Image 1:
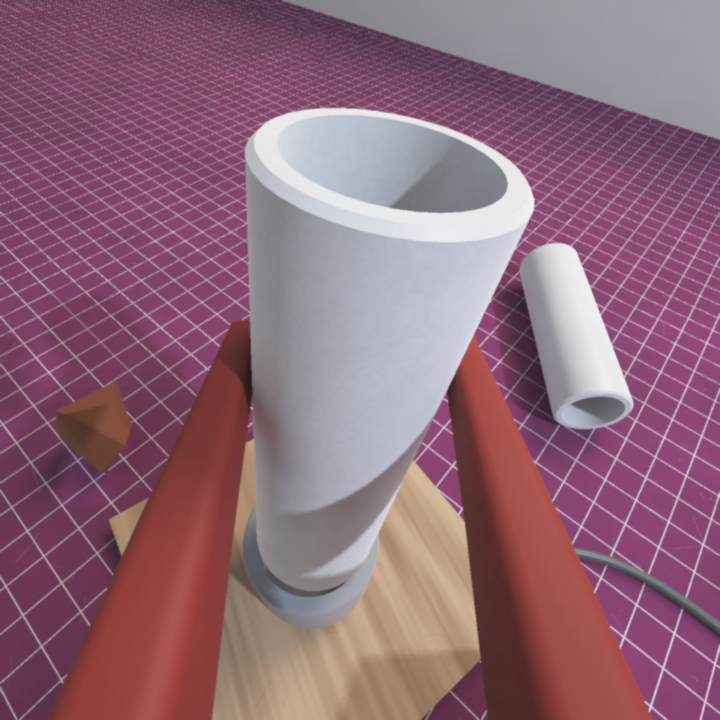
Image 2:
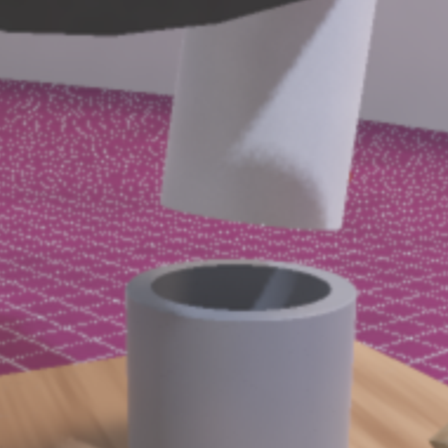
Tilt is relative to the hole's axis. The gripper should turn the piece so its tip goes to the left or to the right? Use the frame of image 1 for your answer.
So the tip goes to the right.
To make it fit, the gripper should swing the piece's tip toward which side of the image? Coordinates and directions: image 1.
Right
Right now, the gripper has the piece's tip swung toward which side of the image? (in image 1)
Left
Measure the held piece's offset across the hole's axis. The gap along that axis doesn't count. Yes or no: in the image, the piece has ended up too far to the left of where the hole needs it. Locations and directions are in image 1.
No
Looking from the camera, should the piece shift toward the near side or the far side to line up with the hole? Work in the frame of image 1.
Far side
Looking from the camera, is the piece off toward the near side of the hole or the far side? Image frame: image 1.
Near side
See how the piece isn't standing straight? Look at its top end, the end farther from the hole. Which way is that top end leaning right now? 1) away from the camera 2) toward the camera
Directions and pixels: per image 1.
1
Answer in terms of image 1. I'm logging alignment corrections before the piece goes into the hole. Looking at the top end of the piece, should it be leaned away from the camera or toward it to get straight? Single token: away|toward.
toward
